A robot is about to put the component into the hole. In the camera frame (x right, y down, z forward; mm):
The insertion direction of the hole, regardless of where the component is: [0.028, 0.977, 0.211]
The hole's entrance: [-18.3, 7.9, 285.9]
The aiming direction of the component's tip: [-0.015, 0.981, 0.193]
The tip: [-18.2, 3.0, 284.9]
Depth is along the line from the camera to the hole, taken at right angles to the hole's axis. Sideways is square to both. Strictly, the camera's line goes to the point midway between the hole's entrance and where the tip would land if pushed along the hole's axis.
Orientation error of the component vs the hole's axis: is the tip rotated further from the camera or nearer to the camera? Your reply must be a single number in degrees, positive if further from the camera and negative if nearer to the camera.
-1
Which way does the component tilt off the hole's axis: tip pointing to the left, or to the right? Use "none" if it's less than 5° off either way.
none
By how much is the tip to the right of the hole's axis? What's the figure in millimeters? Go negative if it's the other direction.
0
